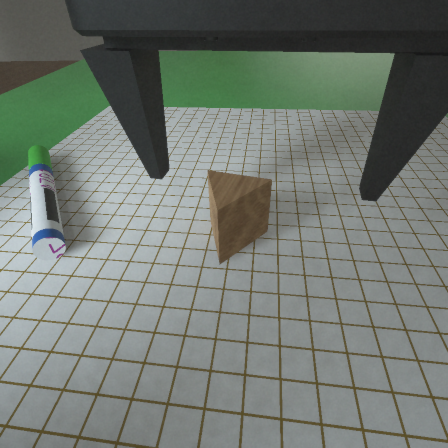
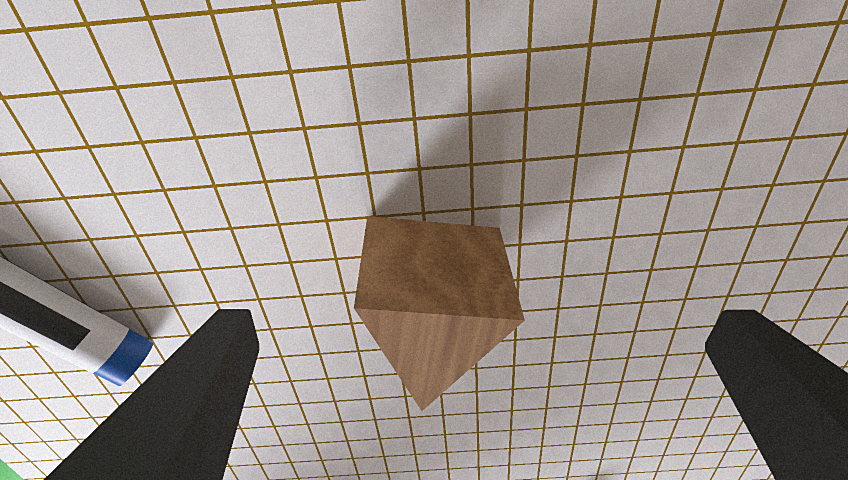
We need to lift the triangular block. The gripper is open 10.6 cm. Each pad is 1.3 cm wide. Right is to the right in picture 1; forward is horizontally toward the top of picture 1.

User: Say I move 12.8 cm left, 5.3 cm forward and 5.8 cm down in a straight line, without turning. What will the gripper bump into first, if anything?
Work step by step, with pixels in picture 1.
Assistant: Path of the gripper's tip: (256, 184) to (88, 214)
Height above the table: 3.5 cm to -2.2 cm
After 5.1 cm, a finger hits the triangular block at (271, 179).
Answer: The triangular block
